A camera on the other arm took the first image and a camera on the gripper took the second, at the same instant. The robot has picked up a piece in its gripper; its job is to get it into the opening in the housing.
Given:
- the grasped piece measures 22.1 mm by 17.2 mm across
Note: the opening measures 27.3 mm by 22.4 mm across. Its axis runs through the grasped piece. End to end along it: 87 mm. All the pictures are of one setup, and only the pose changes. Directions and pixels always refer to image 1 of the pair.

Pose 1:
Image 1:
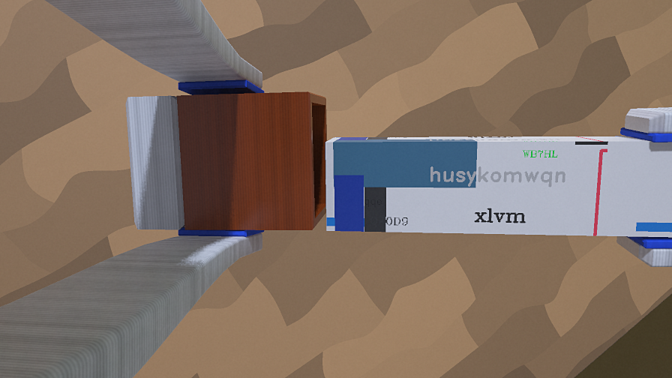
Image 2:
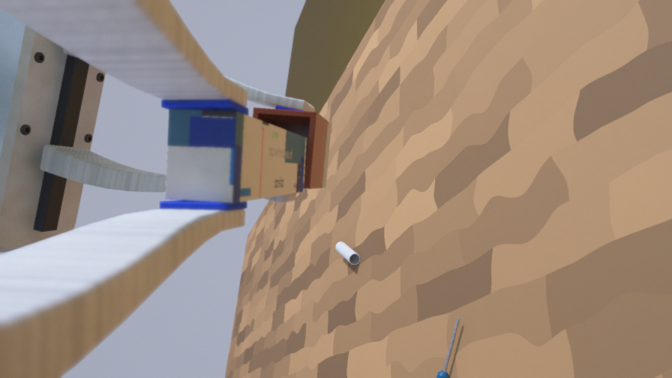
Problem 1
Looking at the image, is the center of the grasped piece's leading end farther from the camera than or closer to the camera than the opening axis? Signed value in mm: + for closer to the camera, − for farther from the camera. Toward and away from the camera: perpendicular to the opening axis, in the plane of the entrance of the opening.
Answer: -3.2

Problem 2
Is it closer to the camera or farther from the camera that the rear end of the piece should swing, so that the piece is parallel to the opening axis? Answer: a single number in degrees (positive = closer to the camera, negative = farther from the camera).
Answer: 0

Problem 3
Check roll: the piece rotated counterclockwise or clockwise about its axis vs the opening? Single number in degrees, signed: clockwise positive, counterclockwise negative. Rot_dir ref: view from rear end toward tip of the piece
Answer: -2

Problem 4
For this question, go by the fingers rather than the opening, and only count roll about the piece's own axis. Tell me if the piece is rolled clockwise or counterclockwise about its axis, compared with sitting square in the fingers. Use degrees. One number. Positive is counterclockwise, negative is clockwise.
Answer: -2

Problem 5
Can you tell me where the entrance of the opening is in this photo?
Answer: (320, 157)

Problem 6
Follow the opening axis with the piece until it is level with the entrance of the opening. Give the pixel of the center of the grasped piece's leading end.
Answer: (322, 181)

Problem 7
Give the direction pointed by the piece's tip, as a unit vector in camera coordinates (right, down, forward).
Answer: [-0.99, -0.01, 0.12]

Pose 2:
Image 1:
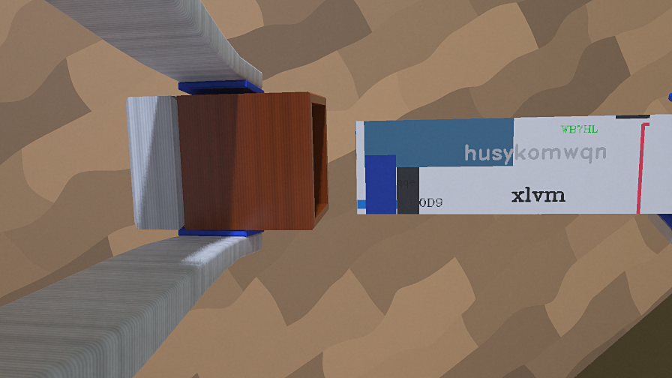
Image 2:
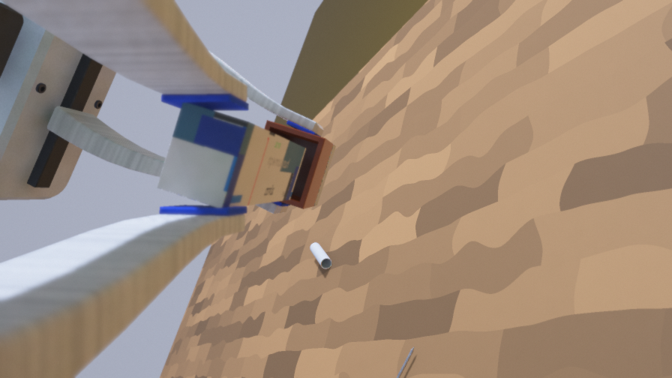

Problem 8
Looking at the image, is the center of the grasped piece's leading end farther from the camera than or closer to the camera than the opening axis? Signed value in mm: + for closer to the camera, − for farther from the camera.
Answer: -0.1

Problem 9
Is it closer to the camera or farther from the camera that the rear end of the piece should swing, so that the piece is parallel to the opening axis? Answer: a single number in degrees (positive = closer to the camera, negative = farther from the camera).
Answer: 0

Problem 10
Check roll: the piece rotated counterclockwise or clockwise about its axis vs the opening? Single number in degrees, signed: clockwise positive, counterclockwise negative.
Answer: 0

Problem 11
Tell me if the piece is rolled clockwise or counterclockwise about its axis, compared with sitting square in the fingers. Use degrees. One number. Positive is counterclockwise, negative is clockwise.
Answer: -17

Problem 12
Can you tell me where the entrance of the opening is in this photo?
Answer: (320, 157)

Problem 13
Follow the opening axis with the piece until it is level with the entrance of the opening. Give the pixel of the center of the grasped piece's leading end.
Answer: (320, 165)

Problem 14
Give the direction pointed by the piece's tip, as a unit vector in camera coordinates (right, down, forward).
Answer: [-0.99, 0.01, 0.12]

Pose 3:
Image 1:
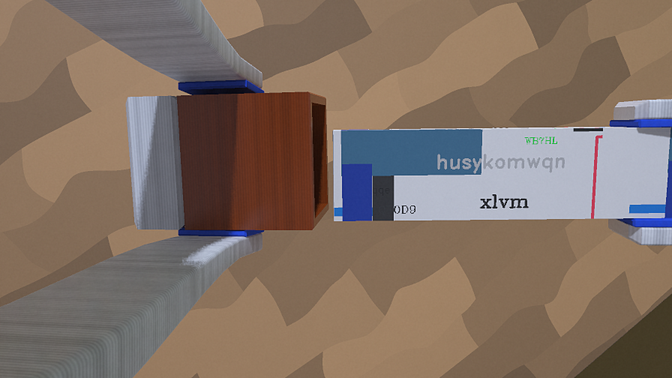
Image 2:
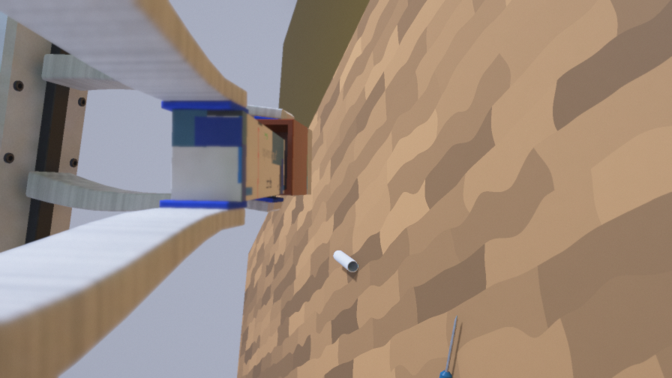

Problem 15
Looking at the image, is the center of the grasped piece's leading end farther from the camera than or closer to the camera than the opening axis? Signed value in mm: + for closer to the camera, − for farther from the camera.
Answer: -2.2

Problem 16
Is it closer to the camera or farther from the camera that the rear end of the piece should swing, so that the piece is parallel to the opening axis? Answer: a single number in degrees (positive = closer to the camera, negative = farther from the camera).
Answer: 7

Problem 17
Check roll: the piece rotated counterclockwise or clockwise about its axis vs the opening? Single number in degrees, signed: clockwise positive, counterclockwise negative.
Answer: 0

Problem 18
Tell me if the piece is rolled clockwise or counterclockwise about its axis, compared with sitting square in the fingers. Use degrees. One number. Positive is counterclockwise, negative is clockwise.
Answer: 0

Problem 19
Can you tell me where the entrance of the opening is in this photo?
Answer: (320, 157)

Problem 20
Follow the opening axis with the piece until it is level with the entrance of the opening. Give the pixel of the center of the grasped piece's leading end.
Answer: (322, 173)

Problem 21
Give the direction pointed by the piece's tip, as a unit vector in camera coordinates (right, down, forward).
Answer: [-1.00, 0.01, 0.00]

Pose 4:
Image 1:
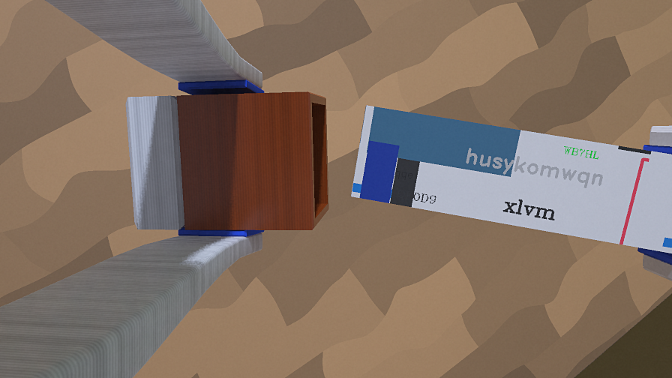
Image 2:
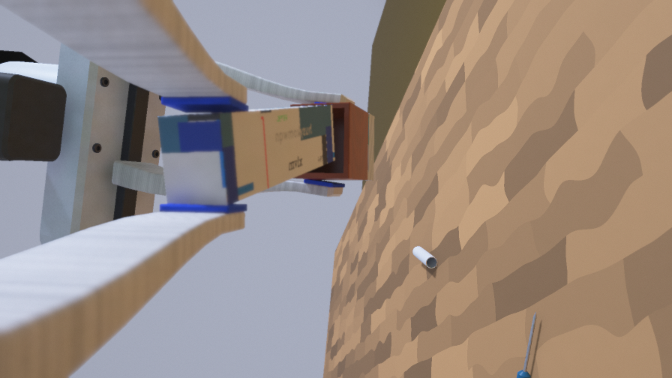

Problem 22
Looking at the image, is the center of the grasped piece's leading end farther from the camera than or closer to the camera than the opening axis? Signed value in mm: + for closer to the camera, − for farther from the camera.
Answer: -1.1

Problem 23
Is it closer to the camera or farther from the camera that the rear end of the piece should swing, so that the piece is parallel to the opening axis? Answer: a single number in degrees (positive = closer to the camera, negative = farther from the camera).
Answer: 1

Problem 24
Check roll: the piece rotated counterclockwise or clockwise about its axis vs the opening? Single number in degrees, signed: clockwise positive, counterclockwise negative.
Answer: -1

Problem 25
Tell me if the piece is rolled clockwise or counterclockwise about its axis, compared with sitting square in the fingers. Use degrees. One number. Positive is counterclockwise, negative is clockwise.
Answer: 1

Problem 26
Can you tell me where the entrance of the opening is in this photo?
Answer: (320, 157)

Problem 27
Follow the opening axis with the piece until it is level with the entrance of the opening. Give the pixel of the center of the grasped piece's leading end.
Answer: (321, 149)

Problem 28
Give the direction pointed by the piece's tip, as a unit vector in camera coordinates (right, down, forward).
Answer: [-0.98, -0.17, 0.09]

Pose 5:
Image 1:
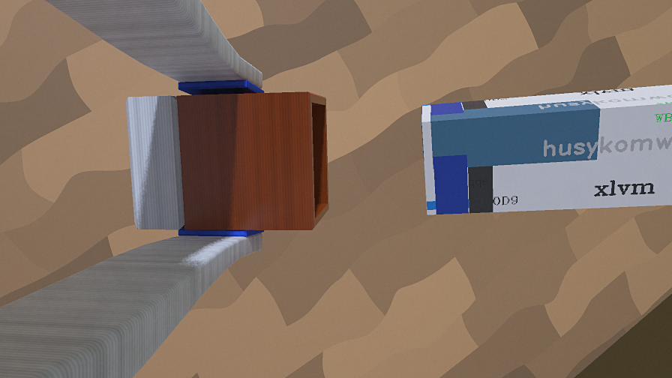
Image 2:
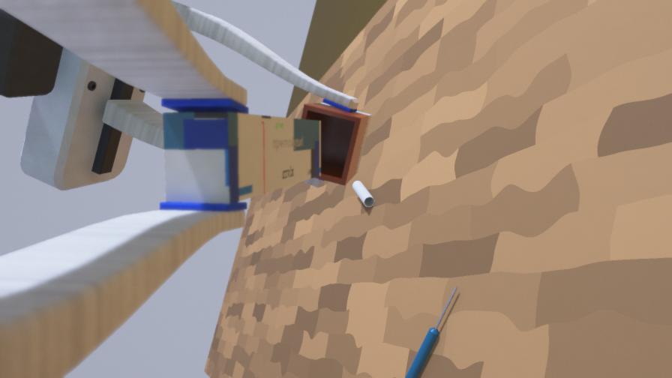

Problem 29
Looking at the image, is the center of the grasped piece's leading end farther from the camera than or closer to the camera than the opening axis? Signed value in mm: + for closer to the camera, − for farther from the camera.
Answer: 4.9

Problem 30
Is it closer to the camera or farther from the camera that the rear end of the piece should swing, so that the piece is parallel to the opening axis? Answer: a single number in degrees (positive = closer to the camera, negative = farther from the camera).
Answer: -4

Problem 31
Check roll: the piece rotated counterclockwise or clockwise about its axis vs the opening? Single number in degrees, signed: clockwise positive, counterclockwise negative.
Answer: -14

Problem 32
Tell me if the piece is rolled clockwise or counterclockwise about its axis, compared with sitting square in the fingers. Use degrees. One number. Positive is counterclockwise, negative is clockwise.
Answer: -1

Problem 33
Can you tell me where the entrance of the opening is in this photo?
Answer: (320, 157)

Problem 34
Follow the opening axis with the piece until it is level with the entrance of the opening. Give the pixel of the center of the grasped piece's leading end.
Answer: (317, 159)

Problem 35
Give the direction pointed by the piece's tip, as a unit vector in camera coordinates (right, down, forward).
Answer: [-0.98, 0.05, 0.19]
